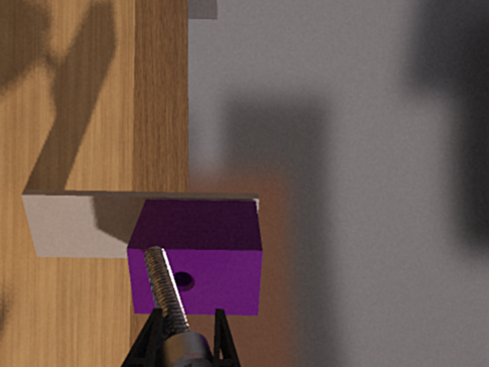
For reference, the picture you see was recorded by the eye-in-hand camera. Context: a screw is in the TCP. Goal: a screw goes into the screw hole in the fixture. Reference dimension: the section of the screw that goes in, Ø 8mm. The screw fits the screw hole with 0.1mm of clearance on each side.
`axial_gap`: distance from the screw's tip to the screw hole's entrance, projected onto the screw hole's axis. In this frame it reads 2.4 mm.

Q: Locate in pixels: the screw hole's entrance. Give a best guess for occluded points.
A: [181, 281]

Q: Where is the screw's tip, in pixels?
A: [154, 254]

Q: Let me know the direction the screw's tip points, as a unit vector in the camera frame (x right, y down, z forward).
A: [-0.35, -0.30, 0.89]

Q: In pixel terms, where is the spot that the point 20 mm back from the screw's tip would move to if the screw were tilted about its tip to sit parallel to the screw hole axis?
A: [142, 296]

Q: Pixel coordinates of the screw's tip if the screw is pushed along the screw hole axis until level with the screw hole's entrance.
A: [155, 250]

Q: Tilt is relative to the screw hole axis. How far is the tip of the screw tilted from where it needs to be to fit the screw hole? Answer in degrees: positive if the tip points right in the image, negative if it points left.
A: -19°

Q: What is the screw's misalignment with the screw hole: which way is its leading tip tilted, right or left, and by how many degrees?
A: Left, 19 degrees

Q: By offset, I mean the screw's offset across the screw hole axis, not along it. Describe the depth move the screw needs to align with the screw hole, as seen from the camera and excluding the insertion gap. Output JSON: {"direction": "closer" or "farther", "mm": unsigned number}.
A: {"direction": "farther", "mm": 13.4}

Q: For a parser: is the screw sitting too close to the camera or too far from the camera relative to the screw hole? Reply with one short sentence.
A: It is too close to the camera.

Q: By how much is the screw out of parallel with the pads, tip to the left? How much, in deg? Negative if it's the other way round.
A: 20

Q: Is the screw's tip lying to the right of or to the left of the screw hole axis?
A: left

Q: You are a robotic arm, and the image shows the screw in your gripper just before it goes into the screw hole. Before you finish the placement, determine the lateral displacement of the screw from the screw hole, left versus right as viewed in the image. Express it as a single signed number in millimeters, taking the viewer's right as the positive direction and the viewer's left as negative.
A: -12.8 mm

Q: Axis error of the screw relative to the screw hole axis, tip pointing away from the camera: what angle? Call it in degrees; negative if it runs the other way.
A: 9

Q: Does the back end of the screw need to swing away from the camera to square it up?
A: Yes

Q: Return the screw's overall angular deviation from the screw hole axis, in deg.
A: 21
